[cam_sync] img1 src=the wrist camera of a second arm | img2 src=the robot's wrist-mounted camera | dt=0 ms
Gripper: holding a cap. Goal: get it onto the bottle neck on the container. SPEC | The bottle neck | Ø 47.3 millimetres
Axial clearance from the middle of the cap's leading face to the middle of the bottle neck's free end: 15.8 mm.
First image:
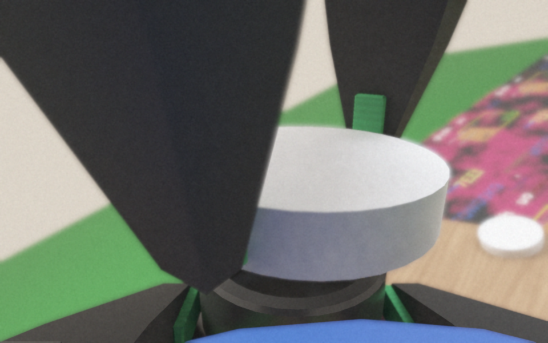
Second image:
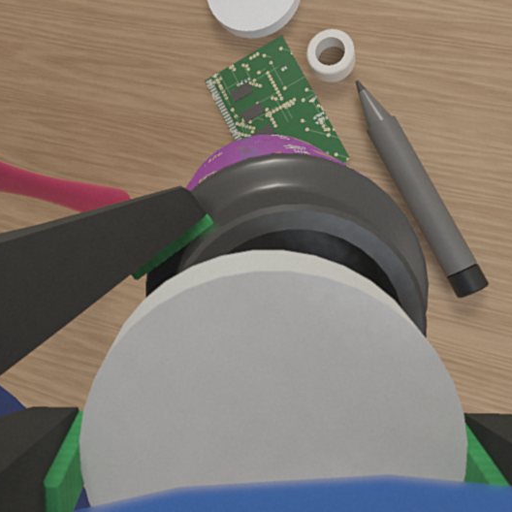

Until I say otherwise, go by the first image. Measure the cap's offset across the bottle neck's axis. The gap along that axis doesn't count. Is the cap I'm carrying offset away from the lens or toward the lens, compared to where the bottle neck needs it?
It's offset toward the lens.
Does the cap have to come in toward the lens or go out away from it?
out
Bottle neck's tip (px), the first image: (291, 246)
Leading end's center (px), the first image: (305, 204)
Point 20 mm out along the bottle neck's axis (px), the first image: (292, 172)
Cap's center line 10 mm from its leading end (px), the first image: (307, 160)
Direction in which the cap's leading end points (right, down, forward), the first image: [0.00, 0.95, 0.32]
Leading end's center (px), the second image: (267, 415)
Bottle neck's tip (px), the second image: (295, 334)
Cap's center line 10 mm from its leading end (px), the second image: (270, 451)
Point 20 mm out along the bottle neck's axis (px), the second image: (308, 385)
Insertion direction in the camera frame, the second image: [0.03, -0.18, 0.98]
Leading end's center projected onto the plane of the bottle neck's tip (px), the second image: (263, 371)
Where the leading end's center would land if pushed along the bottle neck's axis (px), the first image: (303, 267)
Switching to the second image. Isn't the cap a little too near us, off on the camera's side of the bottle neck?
No
